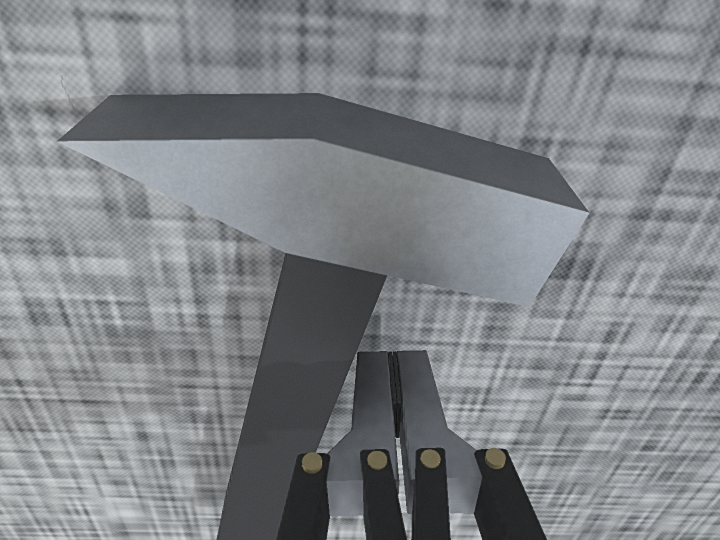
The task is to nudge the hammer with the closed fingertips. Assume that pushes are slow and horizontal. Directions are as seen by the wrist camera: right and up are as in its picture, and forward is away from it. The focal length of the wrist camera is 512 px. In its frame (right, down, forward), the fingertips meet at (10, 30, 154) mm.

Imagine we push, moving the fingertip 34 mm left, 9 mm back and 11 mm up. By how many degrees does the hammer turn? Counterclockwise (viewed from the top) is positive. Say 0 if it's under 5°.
-32

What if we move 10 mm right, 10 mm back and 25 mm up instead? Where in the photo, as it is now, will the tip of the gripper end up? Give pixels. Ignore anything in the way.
(427, 286)

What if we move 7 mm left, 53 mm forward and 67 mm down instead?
(365, 509)

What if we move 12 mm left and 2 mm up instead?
(352, 361)

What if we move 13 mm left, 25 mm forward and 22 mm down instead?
(350, 417)
